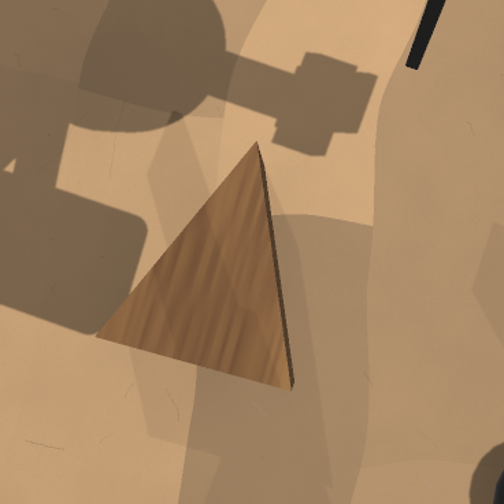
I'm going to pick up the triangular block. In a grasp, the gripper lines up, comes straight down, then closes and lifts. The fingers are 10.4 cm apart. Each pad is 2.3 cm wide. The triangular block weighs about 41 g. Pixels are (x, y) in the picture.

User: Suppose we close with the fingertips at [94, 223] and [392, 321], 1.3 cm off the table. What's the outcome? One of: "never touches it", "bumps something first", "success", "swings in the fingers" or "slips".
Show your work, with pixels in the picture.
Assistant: Way in: clear.
The fingers overlap it by 1.9 cm from their tips.
Width at the pads: 4.2 cm
Once gripped, the pads press on it about 25° from head-on.
Weight: about 41 g
Center of mass: [222, 289], 0.7 cm horizontally from the middle of where it's gripped
The pads can hold that.
Answer: success
